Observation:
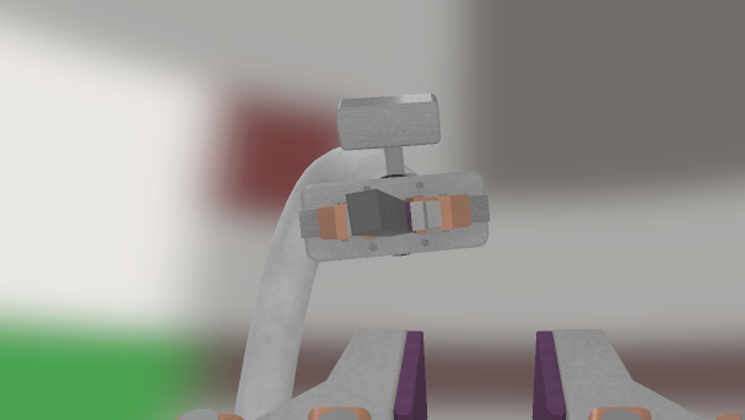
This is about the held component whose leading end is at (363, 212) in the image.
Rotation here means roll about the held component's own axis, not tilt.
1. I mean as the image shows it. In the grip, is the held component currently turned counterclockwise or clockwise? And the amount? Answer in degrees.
counterclockwise, 5°

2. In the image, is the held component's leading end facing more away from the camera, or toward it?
toward
